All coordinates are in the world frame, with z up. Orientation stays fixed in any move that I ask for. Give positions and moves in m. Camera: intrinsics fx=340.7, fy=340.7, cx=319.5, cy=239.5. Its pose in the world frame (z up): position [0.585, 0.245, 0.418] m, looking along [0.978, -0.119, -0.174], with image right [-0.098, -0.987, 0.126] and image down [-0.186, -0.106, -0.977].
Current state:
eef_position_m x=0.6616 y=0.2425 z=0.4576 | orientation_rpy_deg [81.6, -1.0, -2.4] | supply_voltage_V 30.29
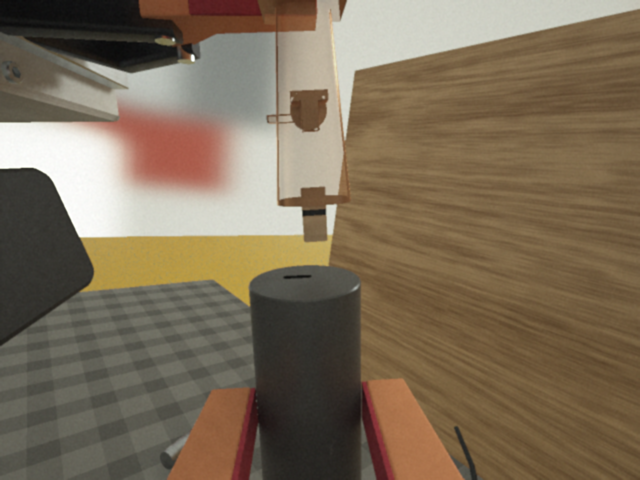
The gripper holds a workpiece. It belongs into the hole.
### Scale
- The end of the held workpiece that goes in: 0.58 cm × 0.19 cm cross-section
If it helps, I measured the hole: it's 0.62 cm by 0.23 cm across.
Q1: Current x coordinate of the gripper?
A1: 0.6616
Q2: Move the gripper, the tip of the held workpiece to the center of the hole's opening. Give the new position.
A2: x=0.6531 y=0.2465 z=0.4507
